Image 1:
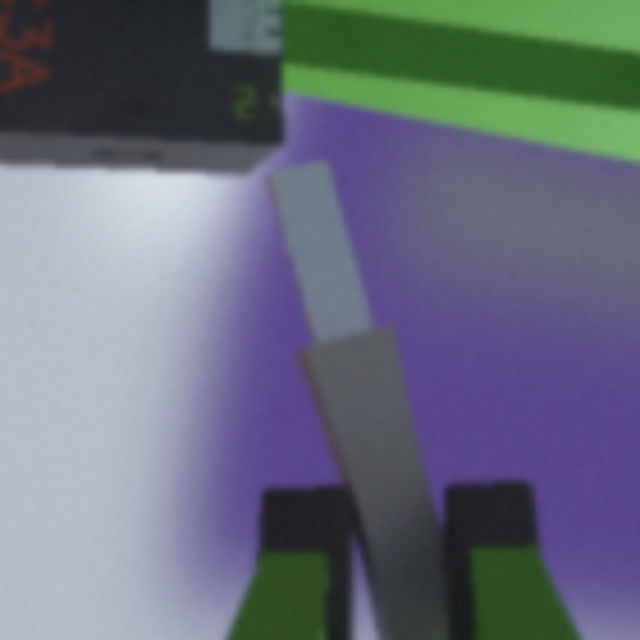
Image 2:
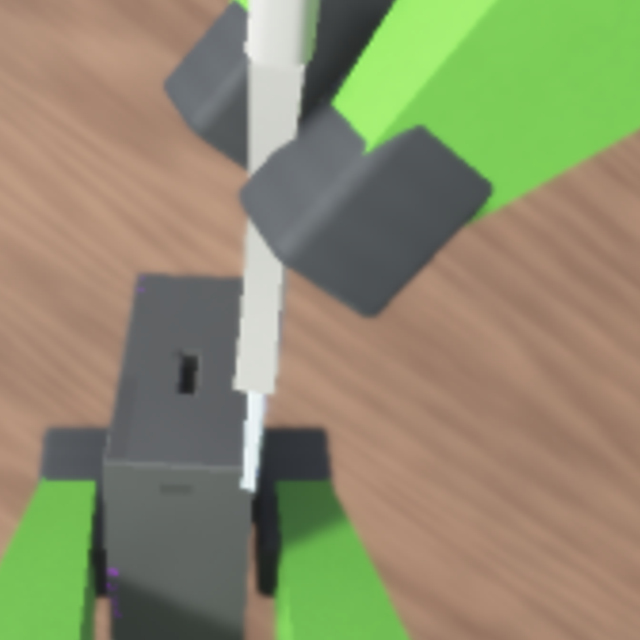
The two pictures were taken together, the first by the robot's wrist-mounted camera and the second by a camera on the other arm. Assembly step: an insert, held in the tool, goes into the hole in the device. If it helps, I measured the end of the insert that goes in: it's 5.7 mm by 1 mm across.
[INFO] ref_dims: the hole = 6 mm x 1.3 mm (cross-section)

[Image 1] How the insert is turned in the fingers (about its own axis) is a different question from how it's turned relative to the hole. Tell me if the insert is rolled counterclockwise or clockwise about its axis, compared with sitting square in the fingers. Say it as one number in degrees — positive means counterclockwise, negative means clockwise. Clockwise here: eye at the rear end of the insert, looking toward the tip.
-25.8
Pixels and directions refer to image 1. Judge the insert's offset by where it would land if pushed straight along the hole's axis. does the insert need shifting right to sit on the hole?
no
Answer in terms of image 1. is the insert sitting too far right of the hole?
yes
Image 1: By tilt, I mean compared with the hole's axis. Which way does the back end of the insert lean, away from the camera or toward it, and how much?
Away from the camera, 3.0 degrees.
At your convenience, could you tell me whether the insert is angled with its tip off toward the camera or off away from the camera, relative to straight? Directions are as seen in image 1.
Toward
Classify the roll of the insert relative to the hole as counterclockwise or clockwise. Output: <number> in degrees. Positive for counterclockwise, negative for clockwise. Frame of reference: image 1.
-5.0
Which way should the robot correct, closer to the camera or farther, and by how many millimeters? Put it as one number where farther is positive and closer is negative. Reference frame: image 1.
+3 mm
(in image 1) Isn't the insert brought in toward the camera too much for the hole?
Yes
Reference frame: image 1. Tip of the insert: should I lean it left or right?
Right.
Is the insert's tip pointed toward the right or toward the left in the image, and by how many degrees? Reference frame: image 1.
Toward the left, 14.6°
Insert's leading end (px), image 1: x=296, y=167
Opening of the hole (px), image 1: x=126, y=155
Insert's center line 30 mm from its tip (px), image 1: x=389, y=498
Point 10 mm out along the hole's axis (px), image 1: x=127, y=266
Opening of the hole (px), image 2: x=189, y=372
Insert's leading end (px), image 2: x=252, y=461
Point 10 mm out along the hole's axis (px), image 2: x=190, y=282
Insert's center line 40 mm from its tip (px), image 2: x=280, y=82
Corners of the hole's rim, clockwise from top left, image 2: x=184, y=352, x=198, y=353, x=194, y=392, x=180, y=392
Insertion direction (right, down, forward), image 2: [-0.01, 0.83, 0.55]
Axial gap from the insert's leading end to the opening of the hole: 2 mm
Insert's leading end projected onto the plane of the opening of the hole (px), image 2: x=251, y=477
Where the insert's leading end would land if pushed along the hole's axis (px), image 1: x=295, y=147
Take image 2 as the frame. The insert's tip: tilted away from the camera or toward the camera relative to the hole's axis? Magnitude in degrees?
Away, 14.9°
